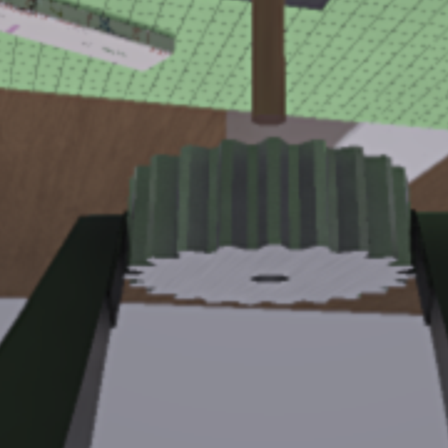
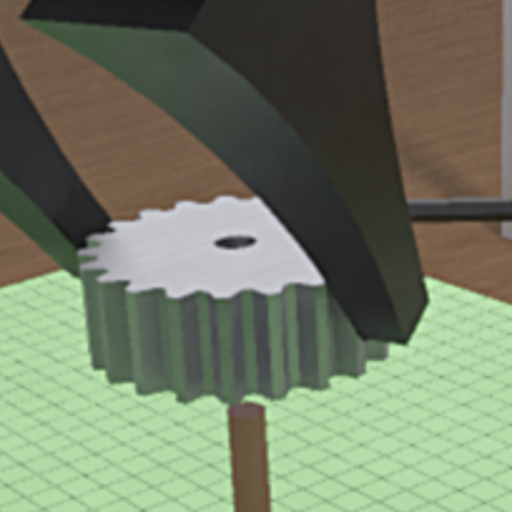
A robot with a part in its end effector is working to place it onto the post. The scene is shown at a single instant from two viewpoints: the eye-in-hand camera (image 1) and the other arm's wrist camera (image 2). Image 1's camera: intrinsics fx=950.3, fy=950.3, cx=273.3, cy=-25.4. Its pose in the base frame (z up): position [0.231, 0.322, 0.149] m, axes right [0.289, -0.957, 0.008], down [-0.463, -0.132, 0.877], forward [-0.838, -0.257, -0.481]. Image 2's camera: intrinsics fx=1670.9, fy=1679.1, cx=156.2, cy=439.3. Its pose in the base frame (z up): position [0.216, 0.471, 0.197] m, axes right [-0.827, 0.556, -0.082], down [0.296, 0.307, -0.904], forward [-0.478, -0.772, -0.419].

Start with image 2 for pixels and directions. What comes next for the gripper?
It's lined up and straight, so guide it straight on.
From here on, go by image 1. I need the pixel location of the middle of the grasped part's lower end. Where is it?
[269, 182]
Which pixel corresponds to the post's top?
[268, 120]
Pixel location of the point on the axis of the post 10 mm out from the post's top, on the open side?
[269, 175]
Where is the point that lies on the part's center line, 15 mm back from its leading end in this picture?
[269, 272]
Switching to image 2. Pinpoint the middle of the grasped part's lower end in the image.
[241, 341]
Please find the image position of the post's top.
[246, 409]
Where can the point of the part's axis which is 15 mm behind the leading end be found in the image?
[235, 248]
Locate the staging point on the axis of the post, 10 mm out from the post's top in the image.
[242, 349]
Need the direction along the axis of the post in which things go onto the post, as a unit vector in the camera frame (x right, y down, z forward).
[0.08, 0.90, 0.42]
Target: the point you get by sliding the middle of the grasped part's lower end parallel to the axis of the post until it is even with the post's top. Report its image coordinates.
[246, 409]
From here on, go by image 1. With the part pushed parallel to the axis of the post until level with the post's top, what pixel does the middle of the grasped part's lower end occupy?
[268, 120]
